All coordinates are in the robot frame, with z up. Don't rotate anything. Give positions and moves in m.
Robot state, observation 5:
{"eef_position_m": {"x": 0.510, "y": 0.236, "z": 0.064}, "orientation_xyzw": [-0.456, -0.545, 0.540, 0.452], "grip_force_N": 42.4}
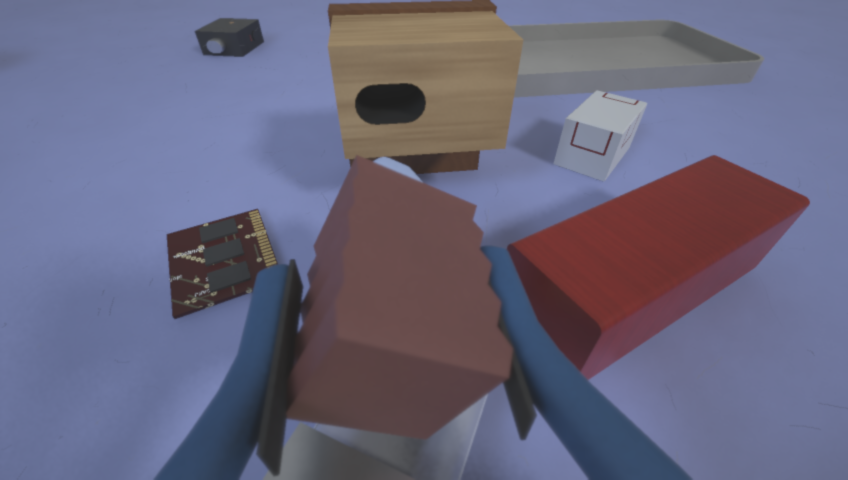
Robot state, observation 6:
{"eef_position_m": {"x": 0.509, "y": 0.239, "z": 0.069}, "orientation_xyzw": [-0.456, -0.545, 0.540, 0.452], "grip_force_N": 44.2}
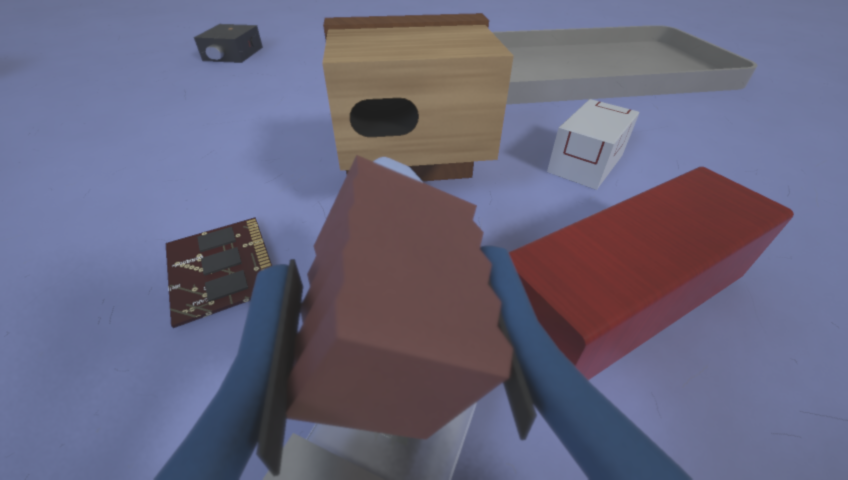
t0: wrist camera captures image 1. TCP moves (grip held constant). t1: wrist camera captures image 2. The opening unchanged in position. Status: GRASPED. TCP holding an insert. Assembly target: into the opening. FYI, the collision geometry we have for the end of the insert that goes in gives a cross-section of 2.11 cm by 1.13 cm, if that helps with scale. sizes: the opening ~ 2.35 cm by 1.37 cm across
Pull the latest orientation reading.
[-0.456, -0.545, 0.540, 0.452]
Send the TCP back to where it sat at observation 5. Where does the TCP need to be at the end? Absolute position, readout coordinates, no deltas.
{"x": 0.510, "y": 0.236, "z": 0.064}
